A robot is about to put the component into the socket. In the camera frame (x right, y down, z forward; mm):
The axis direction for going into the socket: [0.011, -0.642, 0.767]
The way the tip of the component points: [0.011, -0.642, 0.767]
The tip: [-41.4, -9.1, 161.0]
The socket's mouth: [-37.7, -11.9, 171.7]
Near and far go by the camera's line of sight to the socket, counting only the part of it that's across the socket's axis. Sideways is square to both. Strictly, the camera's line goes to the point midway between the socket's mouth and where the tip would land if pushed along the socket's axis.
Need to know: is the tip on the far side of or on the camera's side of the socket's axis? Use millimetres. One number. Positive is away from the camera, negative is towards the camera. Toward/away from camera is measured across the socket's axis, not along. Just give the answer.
-3.0
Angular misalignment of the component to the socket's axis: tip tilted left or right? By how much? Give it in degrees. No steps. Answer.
0 degrees
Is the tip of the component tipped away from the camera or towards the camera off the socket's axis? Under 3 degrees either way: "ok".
ok
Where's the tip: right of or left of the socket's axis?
Left
